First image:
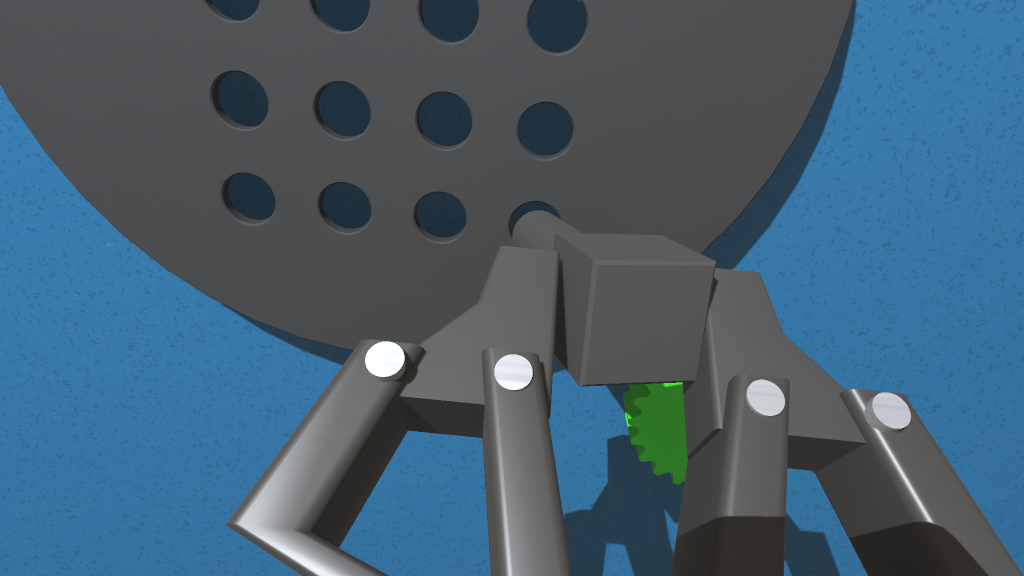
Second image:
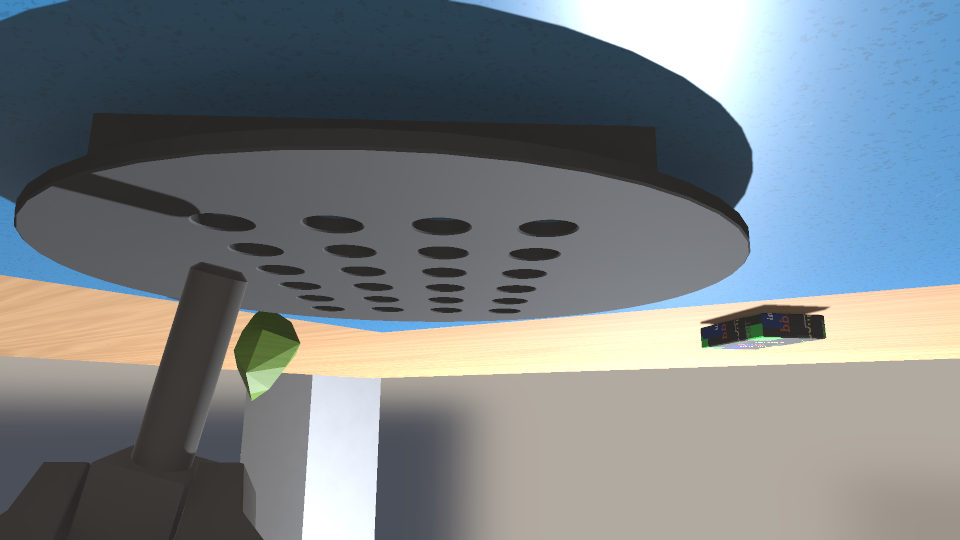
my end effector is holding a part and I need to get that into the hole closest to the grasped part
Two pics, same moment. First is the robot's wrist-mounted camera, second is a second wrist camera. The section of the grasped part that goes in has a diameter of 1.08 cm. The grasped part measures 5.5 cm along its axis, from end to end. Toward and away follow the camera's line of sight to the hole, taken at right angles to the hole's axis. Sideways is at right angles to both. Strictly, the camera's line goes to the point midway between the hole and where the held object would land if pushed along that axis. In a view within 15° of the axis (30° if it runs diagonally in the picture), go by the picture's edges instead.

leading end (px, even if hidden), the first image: (535, 234)
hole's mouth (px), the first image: (535, 227)
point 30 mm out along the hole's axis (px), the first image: (534, 284)
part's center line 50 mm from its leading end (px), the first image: (632, 312)
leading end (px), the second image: (221, 267)
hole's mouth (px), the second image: (222, 222)
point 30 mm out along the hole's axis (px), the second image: (206, 379)
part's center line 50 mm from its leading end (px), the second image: (143, 522)
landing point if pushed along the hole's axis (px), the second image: (225, 225)
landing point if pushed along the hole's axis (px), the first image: (535, 220)

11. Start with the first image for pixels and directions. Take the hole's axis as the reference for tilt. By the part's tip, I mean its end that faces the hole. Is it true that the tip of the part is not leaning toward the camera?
Yes

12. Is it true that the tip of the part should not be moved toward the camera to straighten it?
No

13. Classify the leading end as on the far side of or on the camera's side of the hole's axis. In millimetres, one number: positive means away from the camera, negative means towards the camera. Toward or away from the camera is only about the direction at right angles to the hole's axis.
-1.5

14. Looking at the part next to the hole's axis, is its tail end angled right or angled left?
right

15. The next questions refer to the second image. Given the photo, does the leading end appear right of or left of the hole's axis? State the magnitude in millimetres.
right, 0.6 mm

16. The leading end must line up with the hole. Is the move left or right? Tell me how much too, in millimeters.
left, 0.6 mm

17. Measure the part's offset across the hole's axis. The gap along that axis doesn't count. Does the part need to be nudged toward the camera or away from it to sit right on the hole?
Toward it

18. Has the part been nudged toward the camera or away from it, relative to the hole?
Away from it
